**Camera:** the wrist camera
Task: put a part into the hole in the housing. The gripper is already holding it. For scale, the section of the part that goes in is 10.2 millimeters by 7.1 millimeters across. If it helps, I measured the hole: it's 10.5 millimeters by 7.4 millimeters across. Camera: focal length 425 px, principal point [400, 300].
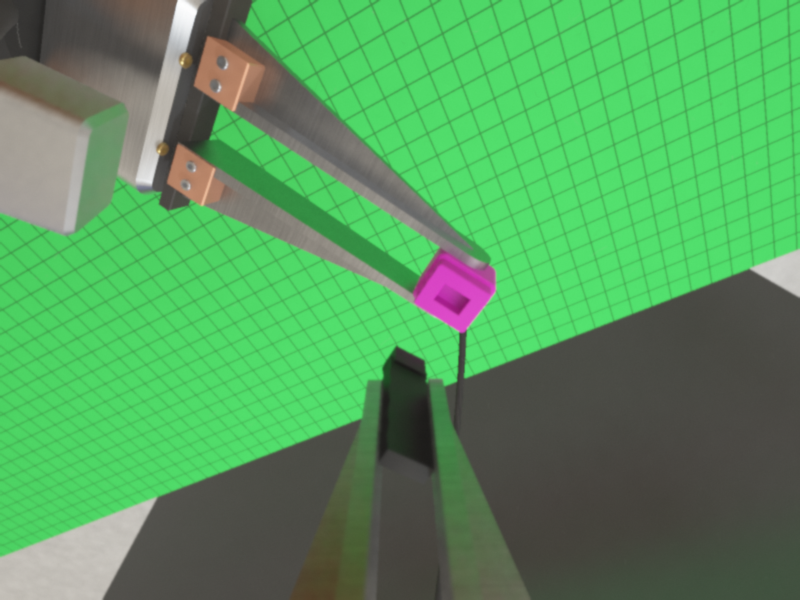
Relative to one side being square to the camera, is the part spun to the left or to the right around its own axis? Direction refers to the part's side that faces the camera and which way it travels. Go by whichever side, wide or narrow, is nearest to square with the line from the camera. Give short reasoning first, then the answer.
Across its tip, its midline runs from [390, 353] to [418, 367]
Square to the camera, that would run from [388, 361] to [420, 360]
So it's rolled about 31° to the right
Final answer: Right
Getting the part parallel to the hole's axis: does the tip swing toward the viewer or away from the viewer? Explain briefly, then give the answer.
If it were straight, the part would be seen about 35° from end-on
It's seen about 32° from end-on
Its back end leans 35 - 32 = 3° toward the viewer, so its tip points away from the viewer
Final answer: Toward
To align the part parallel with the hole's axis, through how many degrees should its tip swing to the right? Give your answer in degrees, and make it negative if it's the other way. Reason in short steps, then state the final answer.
Tip at [404, 360]
30 mm back along its center line: [405, 428]
If it were straight, that would be at [380, 428]
The difference has a component of 24.5 px to the right
At about 4.21 px/mm, that's 24.5 / 4.21 = 5.8 mm
Its back end leans asin(5.8 / 30) = 11° that way, so its tip points to the left
Final answer: +11
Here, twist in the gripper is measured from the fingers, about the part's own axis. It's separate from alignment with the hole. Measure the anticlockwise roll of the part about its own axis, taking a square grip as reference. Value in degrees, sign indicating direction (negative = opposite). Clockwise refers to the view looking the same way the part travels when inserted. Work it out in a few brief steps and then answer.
Across its tip, its midline runs from [390, 353] to [418, 367]
Square in the fingers, that would run from [388, 361] to [420, 360]
So it's rolled about 31° clockwise
Final answer: -31
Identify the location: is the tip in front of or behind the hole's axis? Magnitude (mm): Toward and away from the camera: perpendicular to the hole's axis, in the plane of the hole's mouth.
10.1 mm behind
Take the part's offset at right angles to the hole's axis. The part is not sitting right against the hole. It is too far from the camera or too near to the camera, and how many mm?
Too far from the camera, by 10.1 mm.
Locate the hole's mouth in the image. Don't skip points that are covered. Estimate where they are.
[451, 299]
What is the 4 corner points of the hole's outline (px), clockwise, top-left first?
[444, 283], [470, 299], [458, 315], [433, 299]
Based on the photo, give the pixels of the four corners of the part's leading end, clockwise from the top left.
[396, 345], [424, 359], [412, 375], [385, 362]
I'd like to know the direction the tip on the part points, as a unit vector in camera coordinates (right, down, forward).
[0.00, -0.41, 0.91]
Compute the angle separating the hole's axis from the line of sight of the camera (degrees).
25
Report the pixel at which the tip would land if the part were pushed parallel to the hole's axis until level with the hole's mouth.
[420, 316]
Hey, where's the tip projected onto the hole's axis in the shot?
[441, 342]
